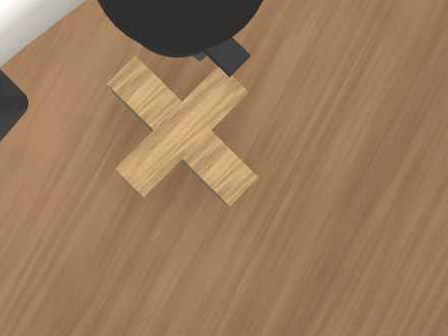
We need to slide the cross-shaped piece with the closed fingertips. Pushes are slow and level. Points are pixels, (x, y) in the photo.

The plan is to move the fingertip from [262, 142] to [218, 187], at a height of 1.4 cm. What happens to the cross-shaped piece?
It slides, and turns clockwise by about 25° (seen from above).
